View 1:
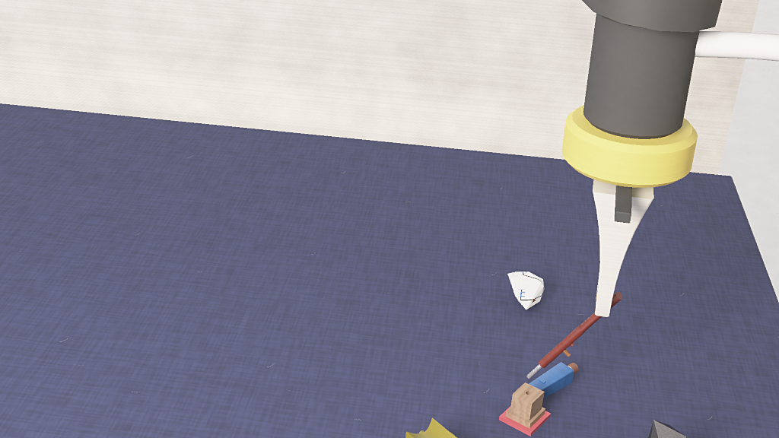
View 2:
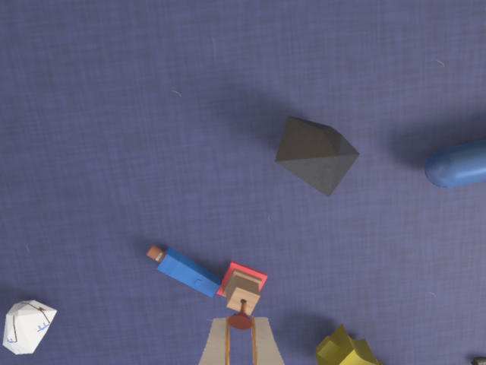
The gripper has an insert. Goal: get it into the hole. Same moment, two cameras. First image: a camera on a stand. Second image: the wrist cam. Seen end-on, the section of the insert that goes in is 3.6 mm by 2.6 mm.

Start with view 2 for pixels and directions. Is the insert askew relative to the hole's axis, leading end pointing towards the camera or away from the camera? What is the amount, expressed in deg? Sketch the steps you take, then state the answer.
If it were straight, the insert would be seen about 35° from end-on
It's seen about 2° from end-on
Its rear end leans 35 - 2 = 33° towards the camera, so its leading end points away from the camera
Final answer: away, 33°
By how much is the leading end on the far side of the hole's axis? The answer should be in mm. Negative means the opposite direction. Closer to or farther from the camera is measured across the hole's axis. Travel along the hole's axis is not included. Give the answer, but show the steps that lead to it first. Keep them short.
View 2: leading end at [242, 316], hole at [243, 301]
View 1: leading end at [528, 376], hole at [528, 392]
Let g be the gap along the axis, d the offset away from view 2's camera, and s the offset to the right in view 2
s ≈ -1.4 mm
In view 2 it looks 8.2 mm out along the axis: 0.55 g + 0.84 d = 8.2
In view 1 it looks 10.4 mm out along the axis: 0.78 g - 0.03 d - 0.62 s = 10.4
Solving: g = 12.3 mm, d = 1.7 mm
Final answer: 1.7
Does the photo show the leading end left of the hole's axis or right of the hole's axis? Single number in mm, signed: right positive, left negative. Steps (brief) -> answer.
Leading end at [242, 316], hole at [243, 301]
Gap along the axis ≈ 12.3 mm
Pushed straight in, it lands at [241, 304]
Its miss has a component of 2.2 px left
Scale that way ≈ 1.62 px/mm
Offset = 2.2 / 1.62 = 1.4 mm
Final answer: -1.4
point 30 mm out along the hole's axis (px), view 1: [533, 357]
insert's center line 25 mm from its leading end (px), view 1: [553, 354]
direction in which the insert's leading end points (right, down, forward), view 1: [-0.59, 0.66, 0.47]
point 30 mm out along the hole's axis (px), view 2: [246, 332]
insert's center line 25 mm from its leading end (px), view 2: [241, 317]
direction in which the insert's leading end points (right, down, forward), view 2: [0.01, 0.29, 0.96]
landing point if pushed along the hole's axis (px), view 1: [526, 391]
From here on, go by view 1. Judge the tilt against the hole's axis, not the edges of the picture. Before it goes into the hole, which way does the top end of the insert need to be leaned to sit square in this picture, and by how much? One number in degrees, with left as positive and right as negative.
34°
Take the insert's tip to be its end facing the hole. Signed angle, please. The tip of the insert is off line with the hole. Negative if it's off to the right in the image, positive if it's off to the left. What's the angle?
34°
